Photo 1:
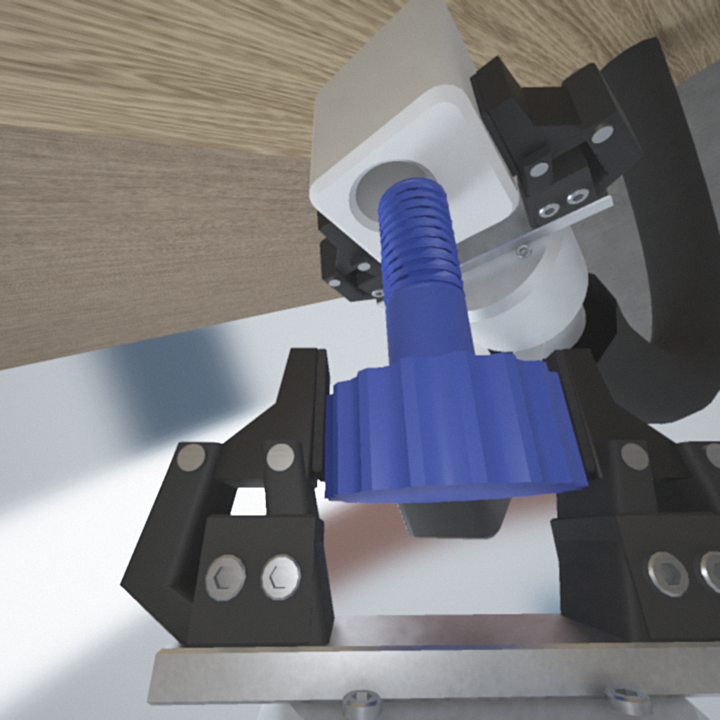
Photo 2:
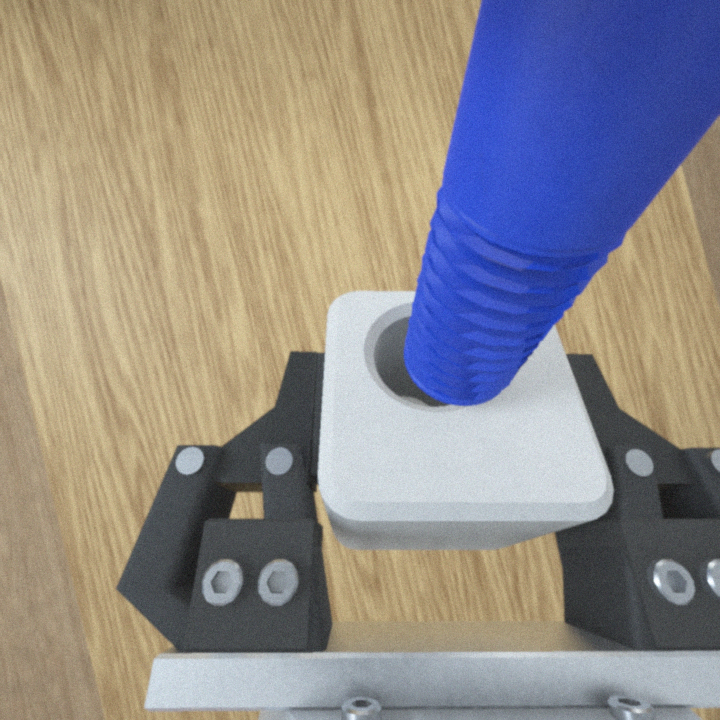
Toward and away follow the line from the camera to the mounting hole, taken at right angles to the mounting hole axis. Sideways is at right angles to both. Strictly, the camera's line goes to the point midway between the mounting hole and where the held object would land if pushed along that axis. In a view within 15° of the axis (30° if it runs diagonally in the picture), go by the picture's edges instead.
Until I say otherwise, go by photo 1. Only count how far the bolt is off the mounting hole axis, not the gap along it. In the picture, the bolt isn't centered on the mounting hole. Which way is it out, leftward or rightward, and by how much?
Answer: Rightward, 5.0 mm

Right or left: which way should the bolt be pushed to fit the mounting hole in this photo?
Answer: It should be pushed to the left.

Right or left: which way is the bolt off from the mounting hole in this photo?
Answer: It's off to the right.
